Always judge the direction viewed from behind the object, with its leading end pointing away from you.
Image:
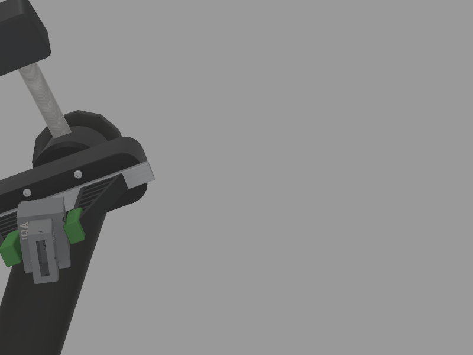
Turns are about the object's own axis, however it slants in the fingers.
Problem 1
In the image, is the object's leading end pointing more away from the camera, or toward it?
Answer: toward

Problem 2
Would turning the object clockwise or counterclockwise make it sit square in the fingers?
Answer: clockwise
